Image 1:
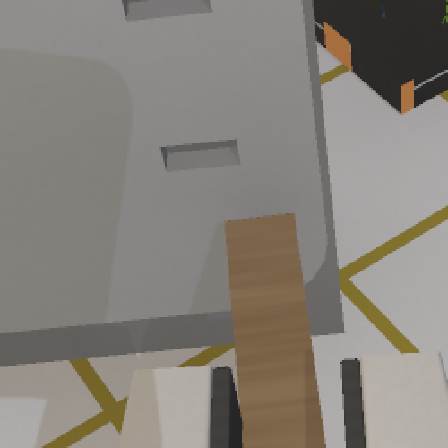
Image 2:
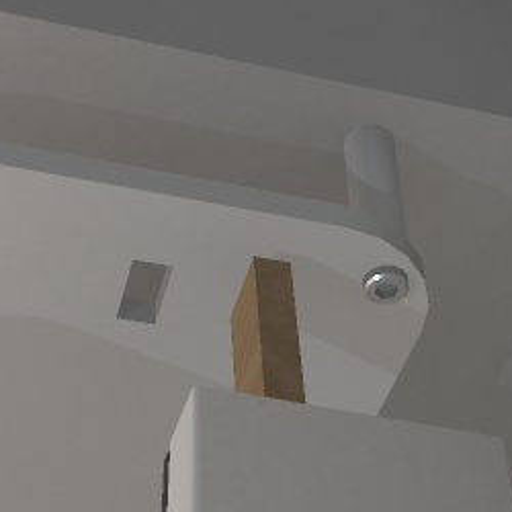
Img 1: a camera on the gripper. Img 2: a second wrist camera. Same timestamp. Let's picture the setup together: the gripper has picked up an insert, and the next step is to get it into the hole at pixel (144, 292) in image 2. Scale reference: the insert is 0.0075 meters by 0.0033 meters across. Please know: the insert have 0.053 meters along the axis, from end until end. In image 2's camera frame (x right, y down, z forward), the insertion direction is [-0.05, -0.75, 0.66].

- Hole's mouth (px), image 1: (200, 155)
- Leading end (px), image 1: (260, 225)
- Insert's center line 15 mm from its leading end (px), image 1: (272, 337)
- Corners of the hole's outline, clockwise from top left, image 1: (160, 147), (236, 139), (240, 164), (166, 172)
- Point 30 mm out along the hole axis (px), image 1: (199, 399)
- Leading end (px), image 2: (259, 288)
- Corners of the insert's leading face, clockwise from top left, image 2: (253, 254), (290, 260), (266, 320), (230, 314)
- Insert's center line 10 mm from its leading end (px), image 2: (266, 373)
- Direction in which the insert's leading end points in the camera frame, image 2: [-0.08, -0.72, 0.69]
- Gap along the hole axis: 2.0 mm
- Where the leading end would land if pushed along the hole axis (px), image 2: (259, 271)
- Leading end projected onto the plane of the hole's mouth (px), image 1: (260, 212)
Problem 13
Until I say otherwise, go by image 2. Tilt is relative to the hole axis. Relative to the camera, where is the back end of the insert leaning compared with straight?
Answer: Toward the camera
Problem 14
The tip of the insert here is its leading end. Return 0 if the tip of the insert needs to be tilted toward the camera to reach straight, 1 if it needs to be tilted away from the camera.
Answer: 0
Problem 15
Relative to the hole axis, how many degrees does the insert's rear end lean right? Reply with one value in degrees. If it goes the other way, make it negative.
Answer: +1.9
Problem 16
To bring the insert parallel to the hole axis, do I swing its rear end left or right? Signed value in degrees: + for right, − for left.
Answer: -1.9
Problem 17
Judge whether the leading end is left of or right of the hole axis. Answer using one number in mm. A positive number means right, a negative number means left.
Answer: +10.1
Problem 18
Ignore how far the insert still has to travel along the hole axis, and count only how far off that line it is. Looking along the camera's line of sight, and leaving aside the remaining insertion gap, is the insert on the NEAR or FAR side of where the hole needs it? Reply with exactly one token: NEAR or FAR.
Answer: NEAR
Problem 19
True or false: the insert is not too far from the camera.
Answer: True
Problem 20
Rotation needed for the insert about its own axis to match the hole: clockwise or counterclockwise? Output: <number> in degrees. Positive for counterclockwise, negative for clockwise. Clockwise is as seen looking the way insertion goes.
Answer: +1.0
